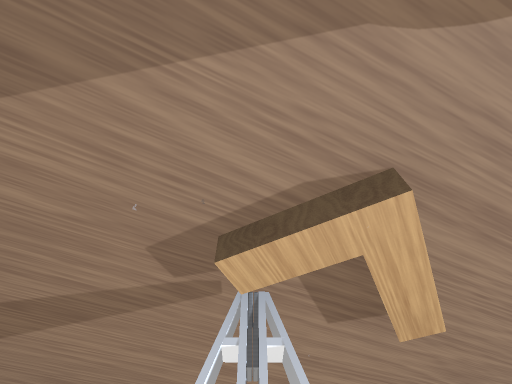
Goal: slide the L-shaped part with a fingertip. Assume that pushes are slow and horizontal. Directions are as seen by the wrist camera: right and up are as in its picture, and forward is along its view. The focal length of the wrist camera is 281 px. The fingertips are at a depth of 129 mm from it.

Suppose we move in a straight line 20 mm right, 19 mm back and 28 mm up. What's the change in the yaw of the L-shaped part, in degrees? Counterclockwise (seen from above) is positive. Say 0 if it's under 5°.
-22
